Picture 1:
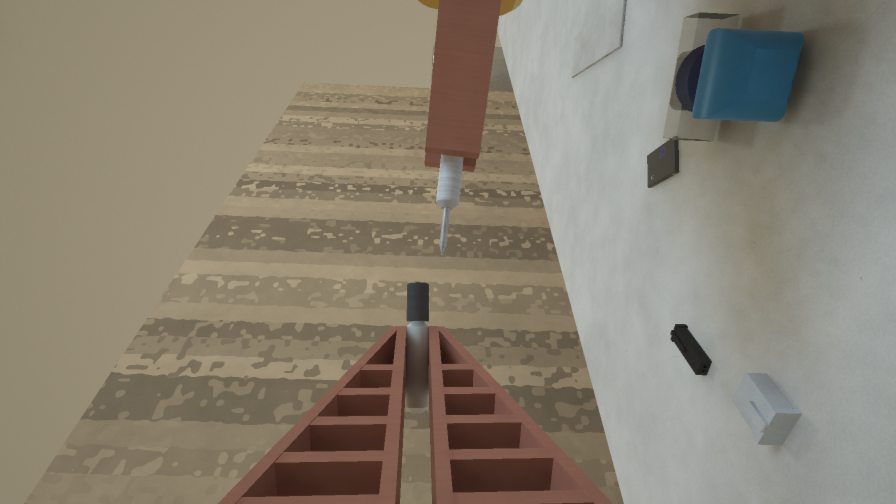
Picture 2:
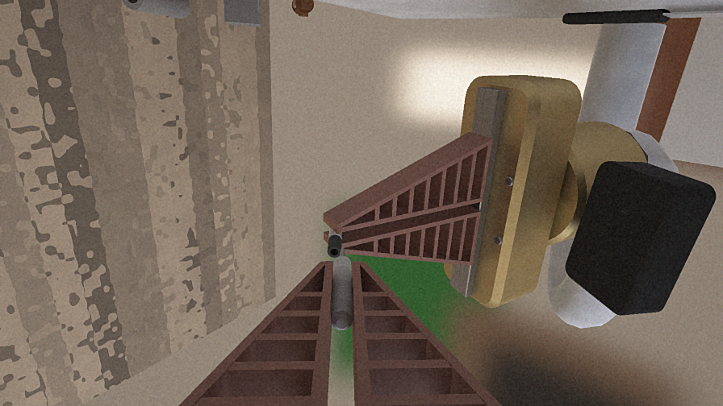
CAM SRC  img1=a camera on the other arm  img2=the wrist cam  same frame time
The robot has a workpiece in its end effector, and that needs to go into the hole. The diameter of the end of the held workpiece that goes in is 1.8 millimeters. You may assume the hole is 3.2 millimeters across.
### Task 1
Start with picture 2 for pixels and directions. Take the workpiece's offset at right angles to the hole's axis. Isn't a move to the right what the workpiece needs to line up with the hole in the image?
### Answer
No
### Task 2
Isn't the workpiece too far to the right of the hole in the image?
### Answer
Yes
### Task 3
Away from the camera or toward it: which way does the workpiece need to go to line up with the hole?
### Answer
away
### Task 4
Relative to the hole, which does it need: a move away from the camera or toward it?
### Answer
away
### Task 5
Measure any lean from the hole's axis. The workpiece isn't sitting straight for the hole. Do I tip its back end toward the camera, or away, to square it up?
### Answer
Away
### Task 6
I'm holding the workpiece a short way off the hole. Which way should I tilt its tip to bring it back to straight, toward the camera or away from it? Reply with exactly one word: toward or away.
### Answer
toward
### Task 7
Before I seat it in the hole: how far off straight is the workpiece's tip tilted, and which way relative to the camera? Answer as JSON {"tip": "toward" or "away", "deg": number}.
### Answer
{"tip": "away", "deg": 6}
